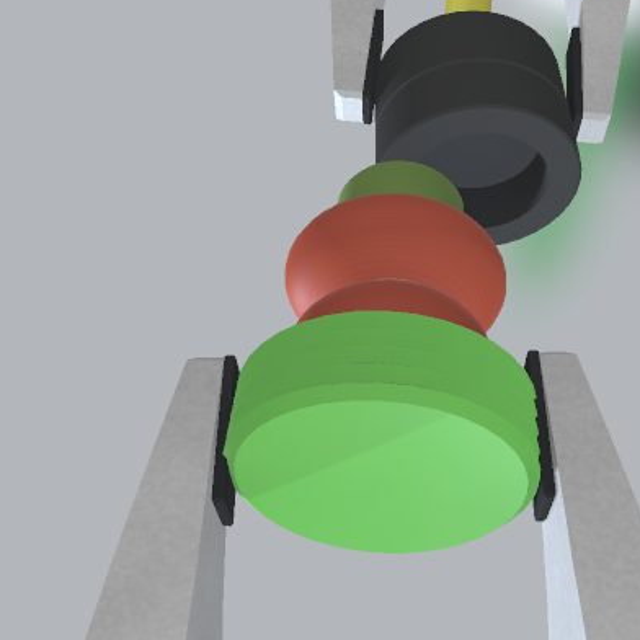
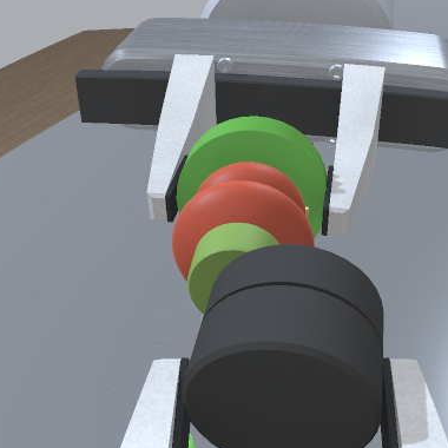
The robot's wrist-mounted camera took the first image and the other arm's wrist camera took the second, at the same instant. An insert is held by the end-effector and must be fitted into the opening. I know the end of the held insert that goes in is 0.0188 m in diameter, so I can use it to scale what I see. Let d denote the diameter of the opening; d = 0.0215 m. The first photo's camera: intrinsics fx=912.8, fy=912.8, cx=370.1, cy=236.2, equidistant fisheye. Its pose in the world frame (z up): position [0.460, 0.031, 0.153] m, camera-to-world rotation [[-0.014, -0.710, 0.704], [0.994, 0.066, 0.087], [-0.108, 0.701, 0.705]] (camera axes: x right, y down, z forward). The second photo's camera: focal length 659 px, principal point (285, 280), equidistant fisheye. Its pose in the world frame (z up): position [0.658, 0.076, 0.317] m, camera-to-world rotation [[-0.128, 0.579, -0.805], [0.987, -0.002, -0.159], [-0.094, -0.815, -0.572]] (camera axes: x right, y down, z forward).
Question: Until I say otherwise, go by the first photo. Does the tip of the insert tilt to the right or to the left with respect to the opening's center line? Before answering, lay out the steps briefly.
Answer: Tip at (400, 207)
30 mm back along its center line: (389, 366)
If it were straight, that would be at (407, 381)
The difference has a component of 15.3 px to the left
At about 7.86 px/mm, that's 15.3 / 7.86 = 1.9 mm
Its back end leans asin(1.9 / 30) = 4° that way, so its tip points to the right
Final answer: Right
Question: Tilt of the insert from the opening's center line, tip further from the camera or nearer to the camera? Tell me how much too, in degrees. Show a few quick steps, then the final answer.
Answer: If it were straight, the insert would be seen about 48° from end-on
It's seen about 42° from end-on
Its back end leans 48 - 42 = 6° nearer to the camera, so its tip points further from the camera
Final answer: 6 degrees further
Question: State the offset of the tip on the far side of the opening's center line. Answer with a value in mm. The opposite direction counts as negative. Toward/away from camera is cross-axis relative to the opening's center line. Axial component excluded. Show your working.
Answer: Tip at (400, 207), opening at (479, 183)
Gap along the axis ≈ 5.4 mm
Pushed straight in, it lands at (399, 181)
Its miss has a component of 8.5 px nearer to the camera
Scale that way ≈ 4.49 px/mm
Offset = 8.5 / 4.49 = 1.9 mm
Final answer: -1.9
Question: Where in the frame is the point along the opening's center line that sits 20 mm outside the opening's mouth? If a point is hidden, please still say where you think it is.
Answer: (491, 287)
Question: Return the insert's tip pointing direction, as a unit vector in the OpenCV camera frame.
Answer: [0.07, -0.69, 0.72]
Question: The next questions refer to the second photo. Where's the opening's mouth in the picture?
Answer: (296, 312)
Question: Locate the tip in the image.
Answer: (235, 290)
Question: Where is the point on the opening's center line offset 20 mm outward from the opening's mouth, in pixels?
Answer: (306, 246)
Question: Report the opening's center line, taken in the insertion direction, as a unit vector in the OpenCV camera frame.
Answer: [-0.12, 0.64, -0.76]
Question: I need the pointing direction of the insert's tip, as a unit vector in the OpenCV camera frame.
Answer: [-0.04, 0.56, -0.83]
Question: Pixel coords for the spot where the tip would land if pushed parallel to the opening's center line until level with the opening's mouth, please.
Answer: (229, 309)
